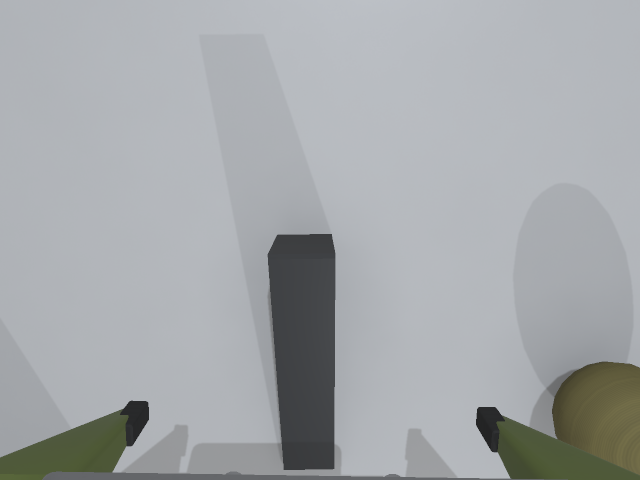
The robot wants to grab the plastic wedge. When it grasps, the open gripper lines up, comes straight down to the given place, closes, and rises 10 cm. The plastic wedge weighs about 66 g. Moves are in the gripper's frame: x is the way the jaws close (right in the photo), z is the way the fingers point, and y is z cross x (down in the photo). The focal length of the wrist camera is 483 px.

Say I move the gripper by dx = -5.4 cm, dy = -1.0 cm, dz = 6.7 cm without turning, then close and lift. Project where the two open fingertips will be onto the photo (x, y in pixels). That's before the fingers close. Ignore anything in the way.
(78, 310) and (310, 315)

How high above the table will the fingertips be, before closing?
1.2 cm

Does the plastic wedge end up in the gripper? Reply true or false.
false
